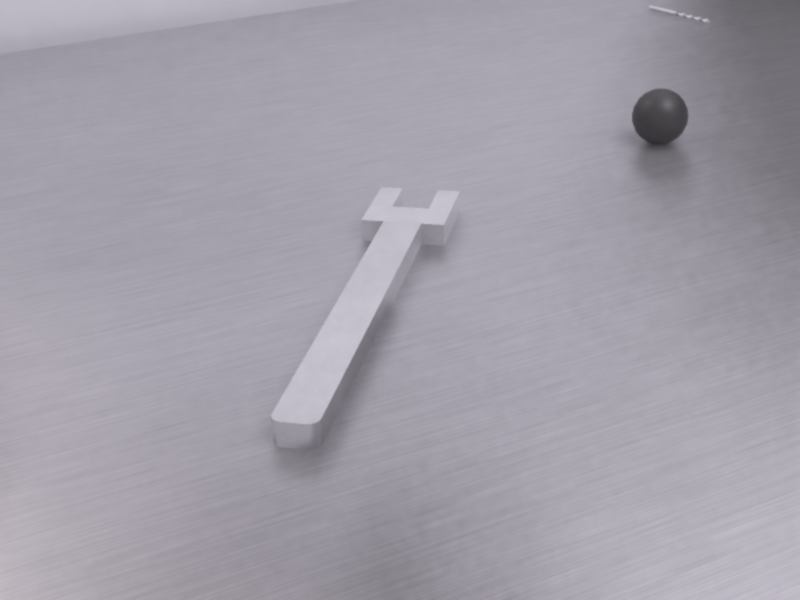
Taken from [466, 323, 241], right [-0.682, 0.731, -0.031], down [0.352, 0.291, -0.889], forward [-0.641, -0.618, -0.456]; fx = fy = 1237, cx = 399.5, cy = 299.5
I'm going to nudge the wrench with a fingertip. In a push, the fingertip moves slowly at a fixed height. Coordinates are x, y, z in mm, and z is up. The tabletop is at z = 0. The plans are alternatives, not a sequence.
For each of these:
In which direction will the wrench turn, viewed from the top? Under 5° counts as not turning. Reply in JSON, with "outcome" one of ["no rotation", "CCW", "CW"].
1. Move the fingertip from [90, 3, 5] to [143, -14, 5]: {"outcome": "no rotation"}
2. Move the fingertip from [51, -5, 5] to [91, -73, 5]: {"outcome": "CCW"}
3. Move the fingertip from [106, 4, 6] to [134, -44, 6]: {"outcome": "CCW"}
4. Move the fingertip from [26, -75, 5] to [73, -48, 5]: {"outcome": "no rotation"}
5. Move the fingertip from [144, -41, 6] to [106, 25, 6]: {"outcome": "CW"}
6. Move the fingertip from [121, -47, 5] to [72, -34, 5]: {"outcome": "CW"}
